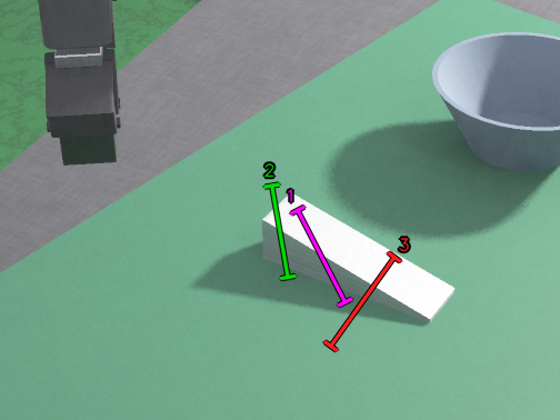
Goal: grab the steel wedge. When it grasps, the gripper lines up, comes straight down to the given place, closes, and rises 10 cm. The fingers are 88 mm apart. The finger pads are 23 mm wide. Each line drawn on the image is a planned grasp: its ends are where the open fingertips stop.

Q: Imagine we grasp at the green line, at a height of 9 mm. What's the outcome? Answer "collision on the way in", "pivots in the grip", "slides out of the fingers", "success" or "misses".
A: slides out of the fingers
